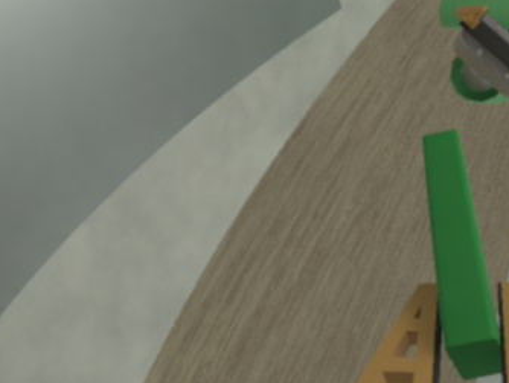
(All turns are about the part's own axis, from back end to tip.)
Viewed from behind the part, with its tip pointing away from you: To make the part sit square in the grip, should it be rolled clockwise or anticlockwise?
Clockwise
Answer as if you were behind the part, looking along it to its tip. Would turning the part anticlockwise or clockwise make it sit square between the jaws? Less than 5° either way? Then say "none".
Clockwise
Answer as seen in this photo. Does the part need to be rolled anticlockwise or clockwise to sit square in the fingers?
Clockwise
